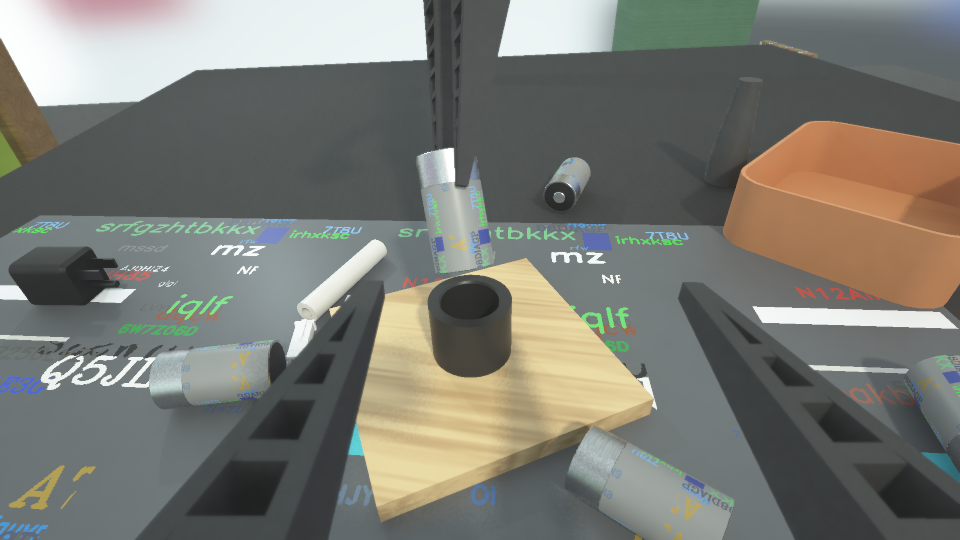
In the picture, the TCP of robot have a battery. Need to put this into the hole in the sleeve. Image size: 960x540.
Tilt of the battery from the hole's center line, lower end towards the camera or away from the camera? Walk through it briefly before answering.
If it were straight, the battery would be seen about 55° from end-on
It's seen about 85° from end-on
Its upper end leans 85 - 55 = 30° away from the camera, so its lower end points towards the camera
Answer: towards
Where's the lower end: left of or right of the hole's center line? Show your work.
Lower end at (465, 268), hole at (469, 299)
Gap along the axis ≈ 15.8 mm
Pushed straight in, it lands at (466, 296)
Its miss has a component of 3.1 px left
Scale that way ≈ 2.2 px/mm
Offset = 3.1 / 2.2 = 1.4 mm
Answer: left
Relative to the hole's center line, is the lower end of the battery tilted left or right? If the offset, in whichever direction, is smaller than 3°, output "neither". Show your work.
Lower end at (465, 268)
50 mm back along its center line: (445, 153)
If it were straight, that would be at (459, 159)
The difference has a component of 14.7 px left
At about 2.49 px/mm, that's 14.7 / 2.49 = 5.9 mm
Its upper end leans asin(5.9 / 50) = 7° that way, so its lower end points right
Answer: right
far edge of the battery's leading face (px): (466, 265)
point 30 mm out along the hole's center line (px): (467, 242)
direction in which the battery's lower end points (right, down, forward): [0.17, 0.98, 0.10]
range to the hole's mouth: 21.6 cm
